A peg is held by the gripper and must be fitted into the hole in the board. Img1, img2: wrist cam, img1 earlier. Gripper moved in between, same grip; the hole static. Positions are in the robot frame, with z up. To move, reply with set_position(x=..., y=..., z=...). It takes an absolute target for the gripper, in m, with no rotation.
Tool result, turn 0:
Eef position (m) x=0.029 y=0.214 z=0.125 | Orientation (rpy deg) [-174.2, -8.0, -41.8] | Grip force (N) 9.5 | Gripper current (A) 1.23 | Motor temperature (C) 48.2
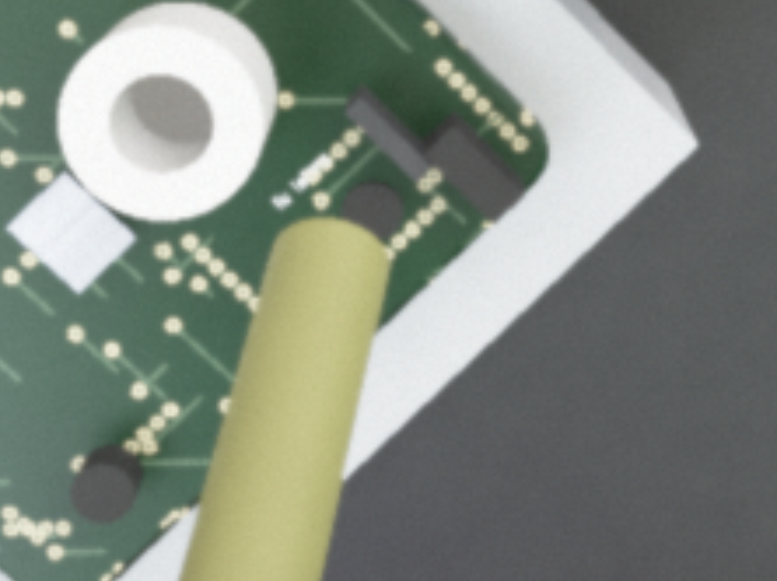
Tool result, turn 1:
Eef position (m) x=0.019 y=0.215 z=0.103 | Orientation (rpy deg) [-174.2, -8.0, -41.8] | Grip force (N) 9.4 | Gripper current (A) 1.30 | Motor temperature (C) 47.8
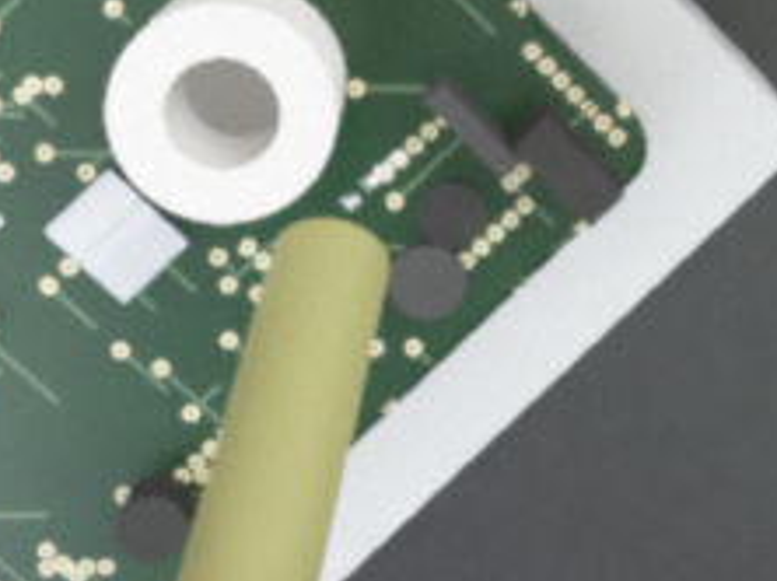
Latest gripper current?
1.30 A

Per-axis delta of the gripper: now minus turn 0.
x=-0.010 y=0.001 z=-0.022

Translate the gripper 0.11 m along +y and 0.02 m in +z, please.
set_position(x=0.019, y=0.325, z=0.123)
